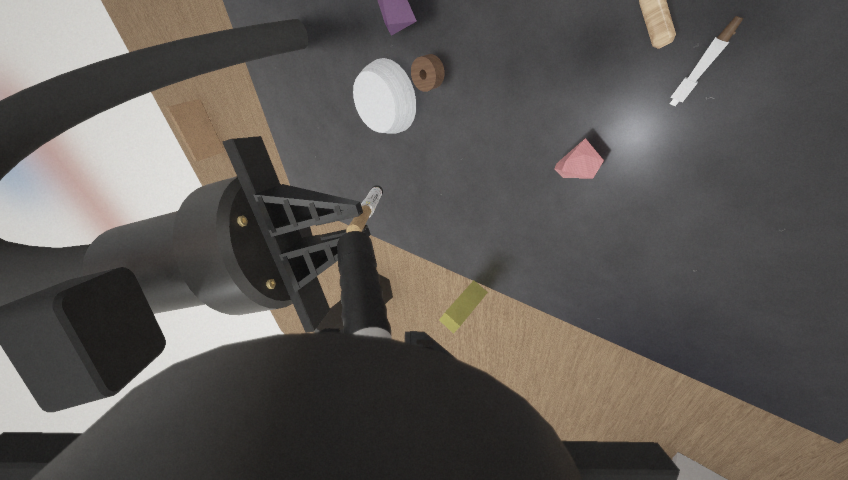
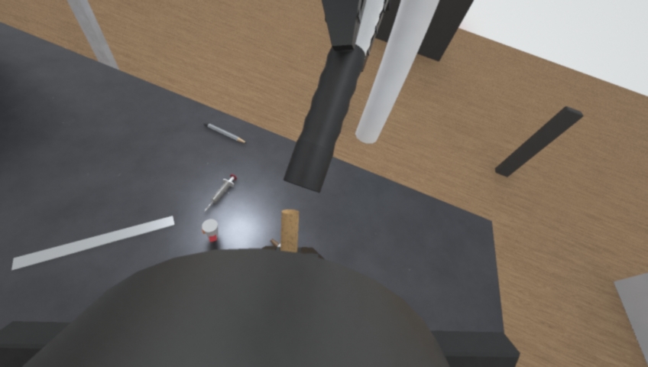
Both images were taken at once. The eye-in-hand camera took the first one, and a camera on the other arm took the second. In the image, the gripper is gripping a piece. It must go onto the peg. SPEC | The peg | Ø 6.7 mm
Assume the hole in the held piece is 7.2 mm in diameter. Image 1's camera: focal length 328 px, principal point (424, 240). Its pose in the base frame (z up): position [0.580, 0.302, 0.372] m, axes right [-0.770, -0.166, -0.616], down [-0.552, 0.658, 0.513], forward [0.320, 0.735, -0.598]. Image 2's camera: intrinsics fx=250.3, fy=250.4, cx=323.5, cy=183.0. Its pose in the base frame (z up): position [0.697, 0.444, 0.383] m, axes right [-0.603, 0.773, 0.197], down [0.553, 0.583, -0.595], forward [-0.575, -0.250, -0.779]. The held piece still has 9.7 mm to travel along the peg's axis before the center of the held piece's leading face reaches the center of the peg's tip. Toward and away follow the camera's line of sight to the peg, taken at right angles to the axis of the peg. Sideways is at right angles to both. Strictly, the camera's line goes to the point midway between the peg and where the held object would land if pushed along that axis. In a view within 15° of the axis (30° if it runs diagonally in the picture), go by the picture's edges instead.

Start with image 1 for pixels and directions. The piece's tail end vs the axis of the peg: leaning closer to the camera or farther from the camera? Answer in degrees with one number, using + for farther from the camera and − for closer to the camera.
6
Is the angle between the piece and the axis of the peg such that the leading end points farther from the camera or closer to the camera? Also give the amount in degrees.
closer, 6°
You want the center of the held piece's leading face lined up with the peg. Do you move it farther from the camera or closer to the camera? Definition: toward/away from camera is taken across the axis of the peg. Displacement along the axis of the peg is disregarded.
closer
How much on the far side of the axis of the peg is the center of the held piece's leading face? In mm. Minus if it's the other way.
2.0
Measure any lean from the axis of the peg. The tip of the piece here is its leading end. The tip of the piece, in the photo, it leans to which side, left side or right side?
left
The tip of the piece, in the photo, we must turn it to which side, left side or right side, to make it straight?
right
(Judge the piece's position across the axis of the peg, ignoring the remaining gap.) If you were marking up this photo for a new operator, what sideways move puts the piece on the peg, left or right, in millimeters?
Left, 3.4 mm
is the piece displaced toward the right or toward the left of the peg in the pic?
toward the right
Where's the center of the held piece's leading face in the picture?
(354, 245)
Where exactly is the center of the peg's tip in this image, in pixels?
(353, 231)
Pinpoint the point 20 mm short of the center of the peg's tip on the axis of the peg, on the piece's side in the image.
(345, 245)
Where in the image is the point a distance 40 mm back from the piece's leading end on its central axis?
(363, 308)
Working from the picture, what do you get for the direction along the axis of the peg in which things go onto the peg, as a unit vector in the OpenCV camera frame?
[-0.04, -0.31, 0.95]
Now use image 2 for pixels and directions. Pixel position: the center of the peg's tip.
(290, 211)
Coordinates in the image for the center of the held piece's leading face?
(301, 186)
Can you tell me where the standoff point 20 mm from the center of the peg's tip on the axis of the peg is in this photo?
(292, 159)
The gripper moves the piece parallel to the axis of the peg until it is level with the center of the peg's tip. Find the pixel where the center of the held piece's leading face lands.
(300, 211)
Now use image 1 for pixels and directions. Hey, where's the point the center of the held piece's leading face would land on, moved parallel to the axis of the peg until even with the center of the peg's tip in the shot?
(358, 238)
